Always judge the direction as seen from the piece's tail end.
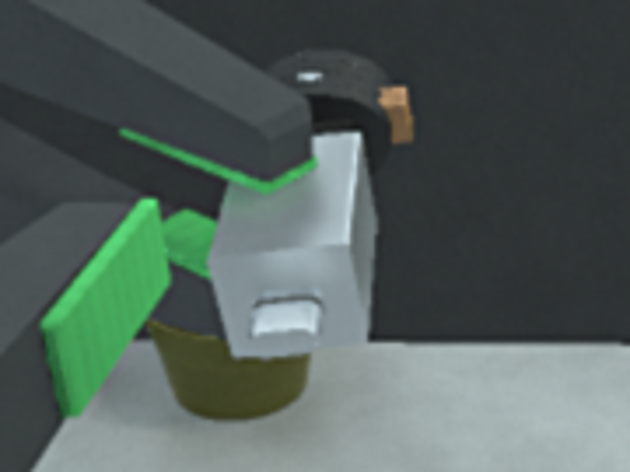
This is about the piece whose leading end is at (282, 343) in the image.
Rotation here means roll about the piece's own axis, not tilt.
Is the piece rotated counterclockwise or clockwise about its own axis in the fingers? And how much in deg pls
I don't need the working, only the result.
8 degrees clockwise

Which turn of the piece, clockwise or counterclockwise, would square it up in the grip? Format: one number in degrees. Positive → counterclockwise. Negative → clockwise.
8
